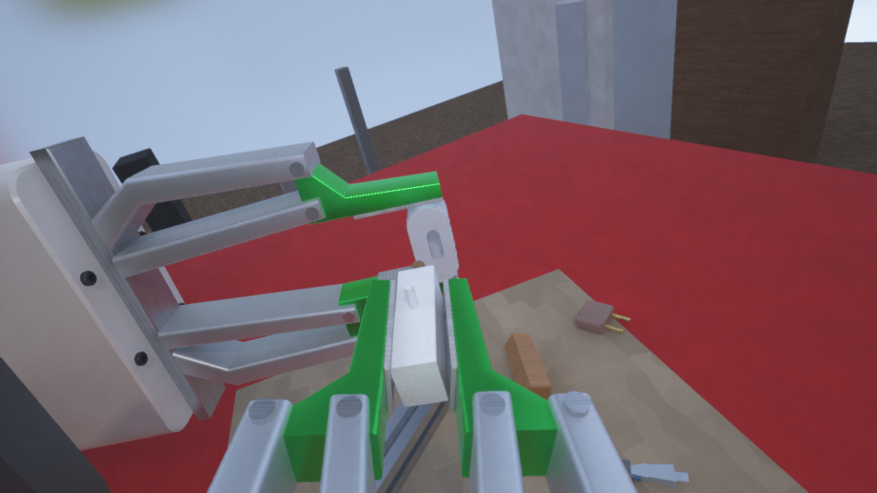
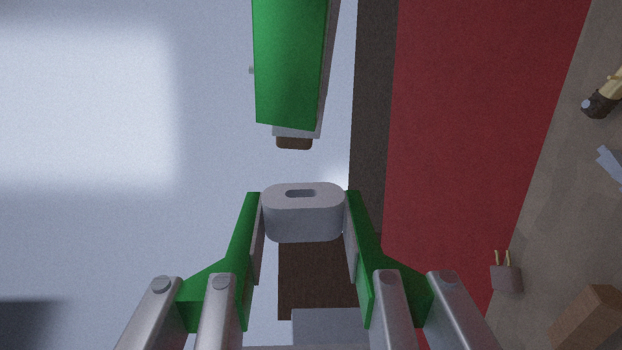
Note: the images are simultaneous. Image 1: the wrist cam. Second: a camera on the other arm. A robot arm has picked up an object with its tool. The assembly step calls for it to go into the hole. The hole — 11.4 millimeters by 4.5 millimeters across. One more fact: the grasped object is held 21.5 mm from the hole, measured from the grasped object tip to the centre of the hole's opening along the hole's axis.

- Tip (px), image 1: [421, 274]
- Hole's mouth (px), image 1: [435, 245]
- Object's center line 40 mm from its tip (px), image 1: [419, 384]
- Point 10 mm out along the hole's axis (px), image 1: [436, 258]
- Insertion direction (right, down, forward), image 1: [-0.03, -0.45, 0.89]
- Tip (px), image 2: [293, 145]
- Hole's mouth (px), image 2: [301, 193]
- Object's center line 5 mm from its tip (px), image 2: [295, 130]
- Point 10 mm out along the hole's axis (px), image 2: [300, 169]
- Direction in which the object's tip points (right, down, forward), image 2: [-0.10, 0.78, 0.61]
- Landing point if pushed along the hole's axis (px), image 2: [295, 202]
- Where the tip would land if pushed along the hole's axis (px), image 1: [420, 242]
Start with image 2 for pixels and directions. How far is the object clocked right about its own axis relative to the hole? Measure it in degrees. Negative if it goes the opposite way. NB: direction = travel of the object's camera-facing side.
0
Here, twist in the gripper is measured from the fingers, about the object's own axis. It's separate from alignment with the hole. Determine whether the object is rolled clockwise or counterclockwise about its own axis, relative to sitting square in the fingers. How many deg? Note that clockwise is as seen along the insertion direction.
Counterclockwise, 13 degrees
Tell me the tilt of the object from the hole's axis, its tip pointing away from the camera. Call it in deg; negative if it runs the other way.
3
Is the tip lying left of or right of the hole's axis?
Left
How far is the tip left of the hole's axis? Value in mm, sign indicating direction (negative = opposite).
2.0
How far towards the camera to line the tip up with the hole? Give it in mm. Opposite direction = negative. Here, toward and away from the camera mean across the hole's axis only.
-4.8
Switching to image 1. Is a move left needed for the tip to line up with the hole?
No
